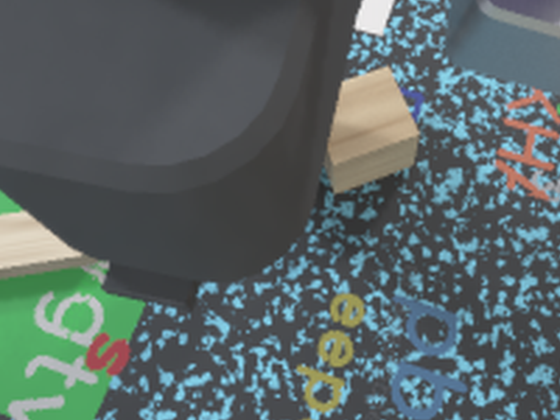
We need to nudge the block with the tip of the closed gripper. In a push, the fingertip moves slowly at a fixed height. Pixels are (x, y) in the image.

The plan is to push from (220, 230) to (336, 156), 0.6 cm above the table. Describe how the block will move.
It slides along with almost no turn.
